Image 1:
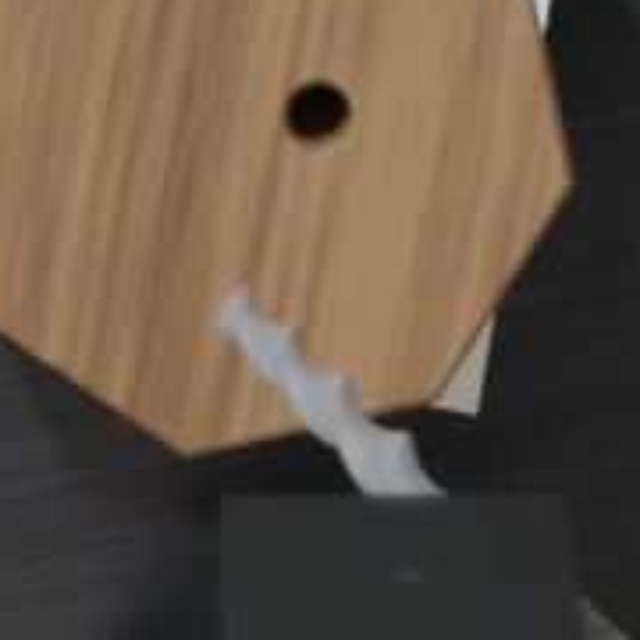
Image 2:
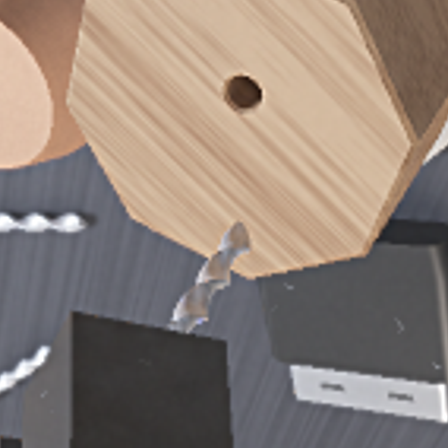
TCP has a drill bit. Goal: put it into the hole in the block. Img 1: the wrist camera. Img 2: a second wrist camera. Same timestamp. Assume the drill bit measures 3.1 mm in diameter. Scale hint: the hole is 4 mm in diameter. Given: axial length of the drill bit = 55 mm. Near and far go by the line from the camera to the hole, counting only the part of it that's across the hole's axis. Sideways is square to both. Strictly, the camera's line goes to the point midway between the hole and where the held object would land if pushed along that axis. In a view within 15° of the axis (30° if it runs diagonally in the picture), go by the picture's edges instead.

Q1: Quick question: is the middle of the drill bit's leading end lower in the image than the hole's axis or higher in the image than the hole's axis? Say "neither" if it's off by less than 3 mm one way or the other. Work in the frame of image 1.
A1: Lower
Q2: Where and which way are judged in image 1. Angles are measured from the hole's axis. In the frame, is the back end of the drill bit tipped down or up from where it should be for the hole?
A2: down
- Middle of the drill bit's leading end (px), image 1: [237, 307]
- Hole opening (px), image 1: [320, 117]
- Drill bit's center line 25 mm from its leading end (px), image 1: [405, 480]
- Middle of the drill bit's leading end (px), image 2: [242, 235]
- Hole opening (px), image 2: [243, 94]
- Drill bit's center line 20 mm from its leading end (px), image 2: [185, 323]
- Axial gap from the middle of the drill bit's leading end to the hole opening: 11.4 mm
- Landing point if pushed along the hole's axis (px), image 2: [286, 175]
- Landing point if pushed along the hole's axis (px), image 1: [235, 257]
